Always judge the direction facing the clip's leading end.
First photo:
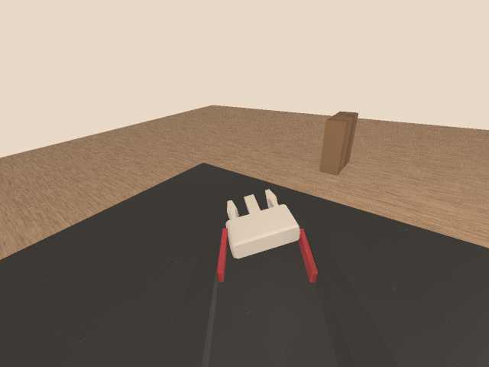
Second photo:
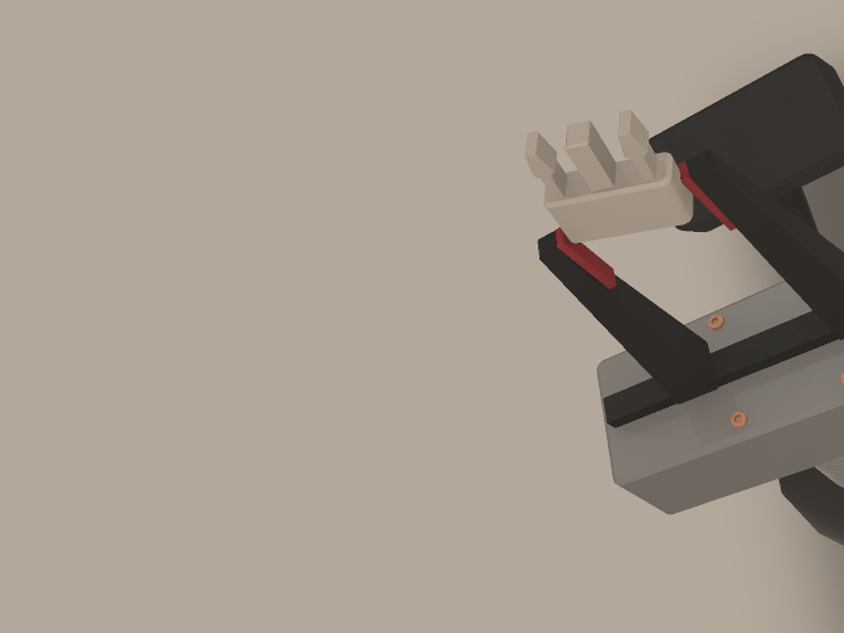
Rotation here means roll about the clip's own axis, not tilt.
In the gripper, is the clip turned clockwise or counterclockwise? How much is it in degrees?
12 deg clockwise
